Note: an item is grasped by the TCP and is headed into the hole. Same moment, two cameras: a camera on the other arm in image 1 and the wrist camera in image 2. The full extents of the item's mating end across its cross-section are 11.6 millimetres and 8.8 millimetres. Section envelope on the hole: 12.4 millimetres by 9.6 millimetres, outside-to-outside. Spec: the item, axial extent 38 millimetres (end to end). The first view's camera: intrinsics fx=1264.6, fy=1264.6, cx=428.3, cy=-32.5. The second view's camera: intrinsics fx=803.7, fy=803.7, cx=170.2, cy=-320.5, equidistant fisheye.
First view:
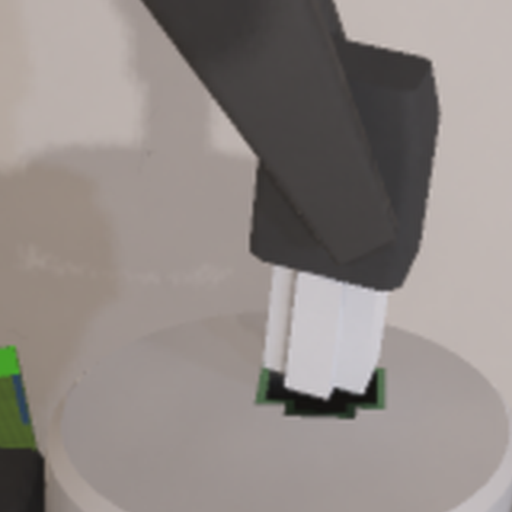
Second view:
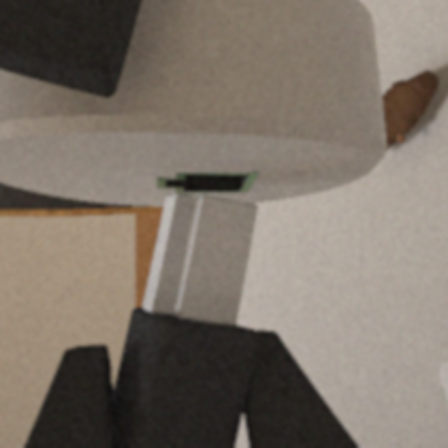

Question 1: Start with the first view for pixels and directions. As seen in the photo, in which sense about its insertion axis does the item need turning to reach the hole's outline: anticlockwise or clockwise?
anticlockwise

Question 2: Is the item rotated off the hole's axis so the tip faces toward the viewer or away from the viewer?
Away

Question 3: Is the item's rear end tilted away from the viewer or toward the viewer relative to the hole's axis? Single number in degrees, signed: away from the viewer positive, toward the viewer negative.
-10.2

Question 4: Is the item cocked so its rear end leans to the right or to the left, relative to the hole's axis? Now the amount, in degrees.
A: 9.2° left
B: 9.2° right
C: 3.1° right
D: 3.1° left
C

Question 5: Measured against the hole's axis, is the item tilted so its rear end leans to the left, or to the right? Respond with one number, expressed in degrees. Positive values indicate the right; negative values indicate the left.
3.1
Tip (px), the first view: (321, 364)
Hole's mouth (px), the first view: (322, 385)
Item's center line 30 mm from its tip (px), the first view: (351, 128)
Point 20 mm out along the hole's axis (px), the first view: (332, 217)
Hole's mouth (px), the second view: (214, 183)
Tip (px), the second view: (215, 202)
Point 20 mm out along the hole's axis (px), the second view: (214, 340)
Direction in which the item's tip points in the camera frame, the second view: [0.19, -0.72, 0.67]
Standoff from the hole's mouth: 2.5 mm
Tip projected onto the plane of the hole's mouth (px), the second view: (215, 183)
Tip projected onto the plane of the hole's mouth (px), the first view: (320, 384)

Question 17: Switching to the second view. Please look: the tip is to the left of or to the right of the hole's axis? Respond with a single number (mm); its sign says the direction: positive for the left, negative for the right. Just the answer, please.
-0.2
